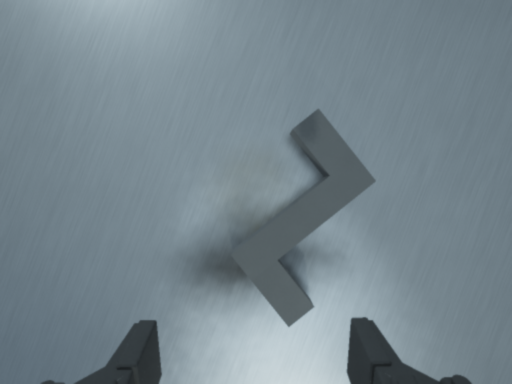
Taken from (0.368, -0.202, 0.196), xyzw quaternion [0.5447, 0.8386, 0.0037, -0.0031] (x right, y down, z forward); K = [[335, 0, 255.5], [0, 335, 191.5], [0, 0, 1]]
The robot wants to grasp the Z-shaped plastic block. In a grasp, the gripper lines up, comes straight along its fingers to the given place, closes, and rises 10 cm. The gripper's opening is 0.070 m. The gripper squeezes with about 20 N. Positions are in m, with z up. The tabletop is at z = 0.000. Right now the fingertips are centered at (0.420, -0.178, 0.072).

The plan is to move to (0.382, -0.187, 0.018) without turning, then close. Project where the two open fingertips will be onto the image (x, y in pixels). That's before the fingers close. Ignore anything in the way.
(201, 226) and (332, 225)

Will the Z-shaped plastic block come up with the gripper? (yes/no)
no
